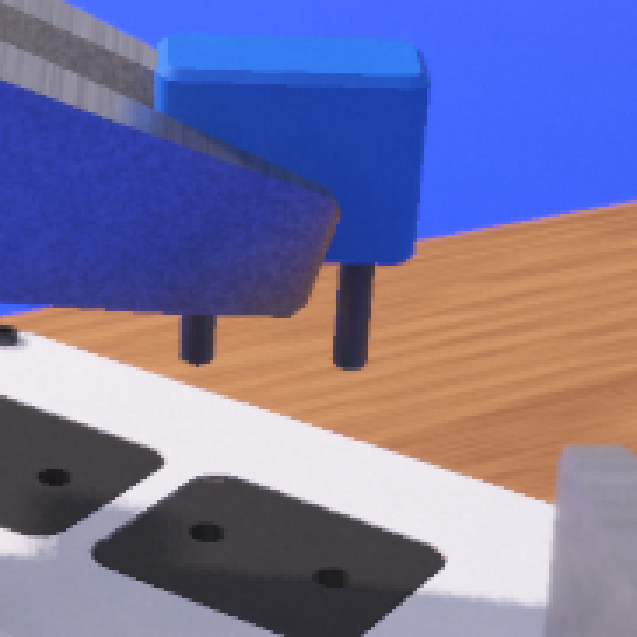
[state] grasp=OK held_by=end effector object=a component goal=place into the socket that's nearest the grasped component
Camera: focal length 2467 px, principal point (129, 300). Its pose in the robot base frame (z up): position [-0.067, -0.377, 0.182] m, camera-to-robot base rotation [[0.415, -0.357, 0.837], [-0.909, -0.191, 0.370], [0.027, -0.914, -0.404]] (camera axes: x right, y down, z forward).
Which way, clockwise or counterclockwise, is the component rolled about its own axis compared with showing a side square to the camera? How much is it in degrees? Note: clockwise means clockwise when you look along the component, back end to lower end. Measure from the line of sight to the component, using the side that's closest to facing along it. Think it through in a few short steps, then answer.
Across its lower end, its midline runs from (180, 359) to (365, 365)
Square to the camera, that would run from (180, 356) to (365, 368)
So it's rolled about 4° counterclockwise
Final answer: 4 degrees counterclockwise

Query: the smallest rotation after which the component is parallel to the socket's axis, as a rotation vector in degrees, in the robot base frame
[-1, 2, 0]

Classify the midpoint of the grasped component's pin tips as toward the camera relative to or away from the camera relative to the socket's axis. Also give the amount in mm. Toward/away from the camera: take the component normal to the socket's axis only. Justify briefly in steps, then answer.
Lower end at (272, 362), socket at (269, 555)
Gap along the axis ≈ 27.2 mm
Pushed straight in, it lands at (262, 552)
Its miss has a component of 1.9 px away from the camera
Scale that way ≈ 3.83 px/mm
Offset = 1.9 / 3.83 = 0.5 mm
Final answer: 0.5 mm away

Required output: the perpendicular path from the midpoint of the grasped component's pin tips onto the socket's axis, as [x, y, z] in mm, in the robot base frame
[-0.2, -1.0, 0.0]

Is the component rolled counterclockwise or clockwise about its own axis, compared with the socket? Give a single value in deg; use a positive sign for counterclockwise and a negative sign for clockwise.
35

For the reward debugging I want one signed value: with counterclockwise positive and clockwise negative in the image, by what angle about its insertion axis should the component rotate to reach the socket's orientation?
-35°

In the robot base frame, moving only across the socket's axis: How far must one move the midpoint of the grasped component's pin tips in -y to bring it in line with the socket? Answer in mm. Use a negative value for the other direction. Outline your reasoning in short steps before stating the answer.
Move right ≈ 0.9 mm, along [0.34, -0.94, 0.00]
Move away from the camera ≈ -0.5 mm, along [0.94, 0.34, 0.00]
y: 0.9 × -0.94 + -0.5 × 0.34 = -1.0 mm
Final answer: 1.0
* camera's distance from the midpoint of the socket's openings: 32.1 cm
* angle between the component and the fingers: 74 degrees
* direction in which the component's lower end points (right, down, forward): [-0.03, 0.90, 0.44]
